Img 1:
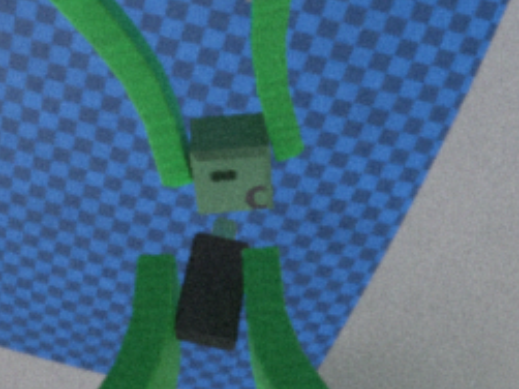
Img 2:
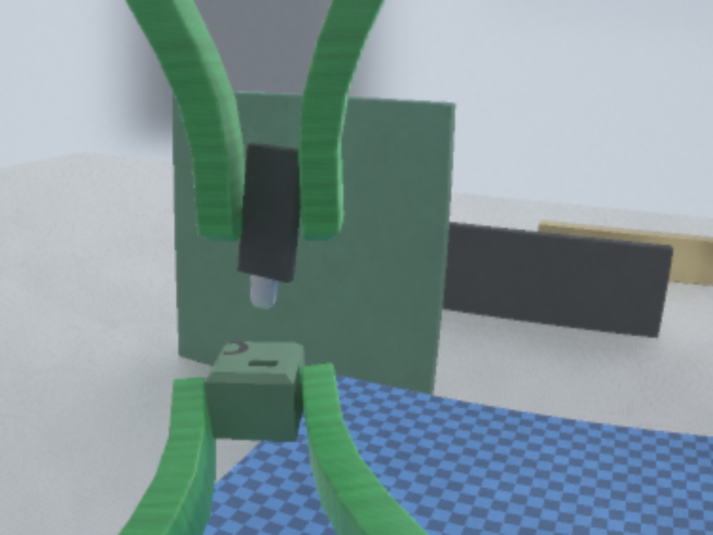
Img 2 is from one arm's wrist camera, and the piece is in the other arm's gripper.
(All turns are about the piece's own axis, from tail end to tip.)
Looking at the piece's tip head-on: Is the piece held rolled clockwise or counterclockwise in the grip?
counterclockwise
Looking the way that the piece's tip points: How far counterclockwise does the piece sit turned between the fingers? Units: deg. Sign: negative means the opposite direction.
-16.5
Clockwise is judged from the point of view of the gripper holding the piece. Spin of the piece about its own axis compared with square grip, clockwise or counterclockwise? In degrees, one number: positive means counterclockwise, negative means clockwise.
-16.5
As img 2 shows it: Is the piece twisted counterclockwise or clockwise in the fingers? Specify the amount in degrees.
clockwise, 16.5°
